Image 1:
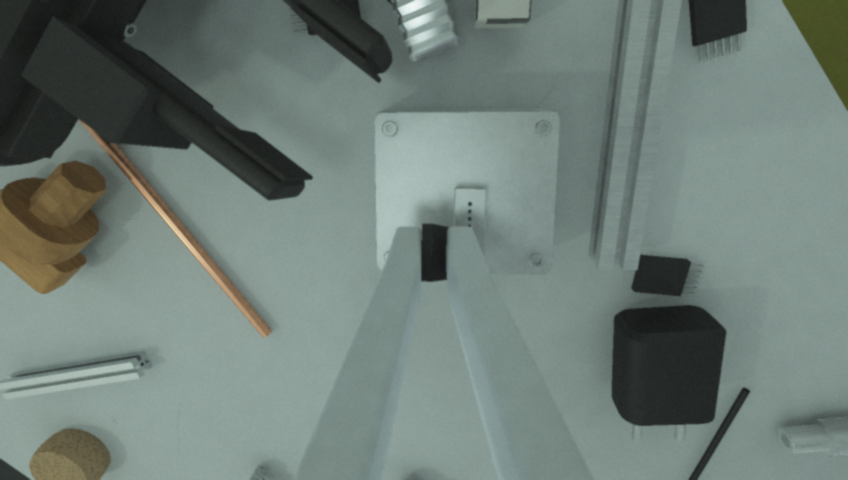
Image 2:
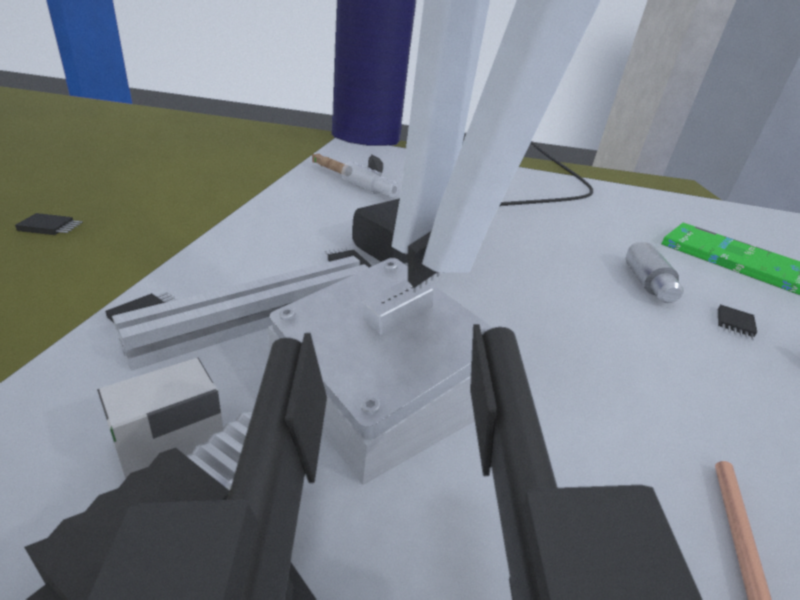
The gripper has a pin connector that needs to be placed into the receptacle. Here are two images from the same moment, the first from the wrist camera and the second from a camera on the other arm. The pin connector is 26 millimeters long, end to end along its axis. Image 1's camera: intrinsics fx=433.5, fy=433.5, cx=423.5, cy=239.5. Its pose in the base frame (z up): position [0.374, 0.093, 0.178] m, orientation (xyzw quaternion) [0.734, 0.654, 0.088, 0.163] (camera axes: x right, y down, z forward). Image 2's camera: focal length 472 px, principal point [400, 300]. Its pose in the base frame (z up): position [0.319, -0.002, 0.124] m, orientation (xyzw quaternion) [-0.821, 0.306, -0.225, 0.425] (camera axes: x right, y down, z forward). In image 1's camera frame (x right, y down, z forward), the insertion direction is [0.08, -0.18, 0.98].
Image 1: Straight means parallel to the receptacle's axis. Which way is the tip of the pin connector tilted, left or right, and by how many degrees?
Right, 18 degrees
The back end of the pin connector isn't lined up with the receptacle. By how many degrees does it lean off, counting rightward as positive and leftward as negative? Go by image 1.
-18°
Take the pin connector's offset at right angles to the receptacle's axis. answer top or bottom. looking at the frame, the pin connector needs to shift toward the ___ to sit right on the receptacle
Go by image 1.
top
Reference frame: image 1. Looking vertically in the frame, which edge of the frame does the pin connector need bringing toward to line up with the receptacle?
The top edge
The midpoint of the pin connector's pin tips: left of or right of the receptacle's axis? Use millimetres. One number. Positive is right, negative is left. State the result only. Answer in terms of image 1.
-4.6
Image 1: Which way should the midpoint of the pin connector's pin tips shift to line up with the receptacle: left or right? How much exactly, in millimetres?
4.6 mm right
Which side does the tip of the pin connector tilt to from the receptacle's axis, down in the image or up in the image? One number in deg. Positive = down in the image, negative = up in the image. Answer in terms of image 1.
12
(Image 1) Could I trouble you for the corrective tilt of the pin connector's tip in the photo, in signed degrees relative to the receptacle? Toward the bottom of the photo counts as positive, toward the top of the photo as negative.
-12°
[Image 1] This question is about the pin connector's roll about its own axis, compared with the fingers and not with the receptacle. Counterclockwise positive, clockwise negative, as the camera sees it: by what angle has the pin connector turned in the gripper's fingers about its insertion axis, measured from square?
-3°
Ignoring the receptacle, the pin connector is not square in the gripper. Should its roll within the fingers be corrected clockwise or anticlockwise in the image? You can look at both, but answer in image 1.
Anticlockwise
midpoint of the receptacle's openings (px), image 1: [469, 222]
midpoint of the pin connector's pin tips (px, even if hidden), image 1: [455, 253]
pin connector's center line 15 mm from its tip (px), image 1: [439, 253]
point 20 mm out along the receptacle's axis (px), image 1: [470, 232]
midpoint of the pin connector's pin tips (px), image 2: [429, 281]
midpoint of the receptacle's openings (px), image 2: [398, 294]
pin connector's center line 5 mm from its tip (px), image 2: [429, 273]
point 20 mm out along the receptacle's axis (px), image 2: [395, 244]
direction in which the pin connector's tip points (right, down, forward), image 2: [0.01, 0.49, 0.87]
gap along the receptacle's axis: 3.3 mm
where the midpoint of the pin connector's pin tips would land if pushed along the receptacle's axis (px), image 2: [429, 289]
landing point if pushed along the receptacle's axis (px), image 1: [455, 251]
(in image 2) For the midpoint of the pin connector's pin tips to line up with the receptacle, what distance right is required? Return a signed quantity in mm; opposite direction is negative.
-10.7
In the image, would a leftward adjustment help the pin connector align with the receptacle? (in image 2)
Yes
